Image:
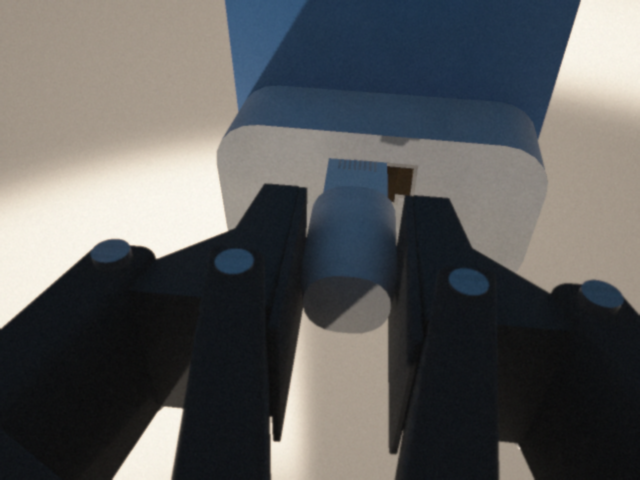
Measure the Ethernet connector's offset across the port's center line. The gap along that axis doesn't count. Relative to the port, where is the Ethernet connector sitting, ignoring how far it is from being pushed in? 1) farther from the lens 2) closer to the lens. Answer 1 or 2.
2

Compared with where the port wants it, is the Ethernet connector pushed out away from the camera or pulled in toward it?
Pulled in

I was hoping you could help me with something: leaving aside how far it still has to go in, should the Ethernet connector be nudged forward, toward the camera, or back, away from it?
back

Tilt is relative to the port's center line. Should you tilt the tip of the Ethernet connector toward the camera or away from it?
toward

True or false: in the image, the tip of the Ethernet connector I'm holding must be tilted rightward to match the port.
True

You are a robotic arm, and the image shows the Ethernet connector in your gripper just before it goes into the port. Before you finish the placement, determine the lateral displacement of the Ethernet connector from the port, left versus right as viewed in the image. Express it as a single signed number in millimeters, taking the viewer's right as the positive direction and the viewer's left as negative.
-6 mm

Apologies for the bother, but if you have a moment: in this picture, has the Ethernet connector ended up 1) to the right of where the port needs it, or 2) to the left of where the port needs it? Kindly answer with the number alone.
2
